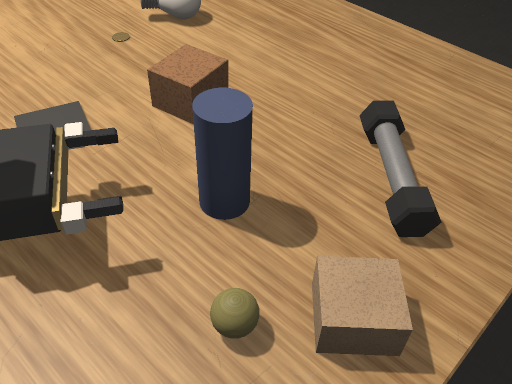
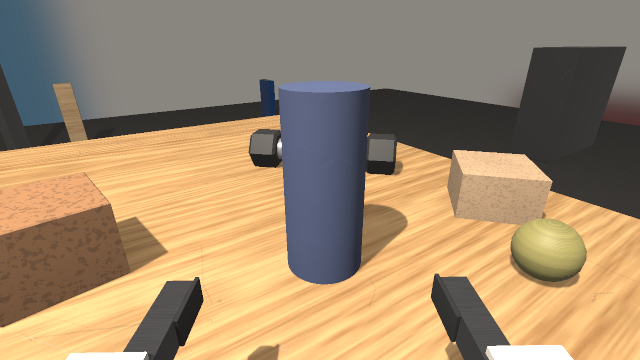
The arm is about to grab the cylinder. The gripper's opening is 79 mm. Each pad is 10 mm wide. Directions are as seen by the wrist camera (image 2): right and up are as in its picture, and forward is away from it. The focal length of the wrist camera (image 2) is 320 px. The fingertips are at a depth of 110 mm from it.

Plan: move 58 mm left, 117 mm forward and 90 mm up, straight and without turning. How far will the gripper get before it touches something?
About 75 mm
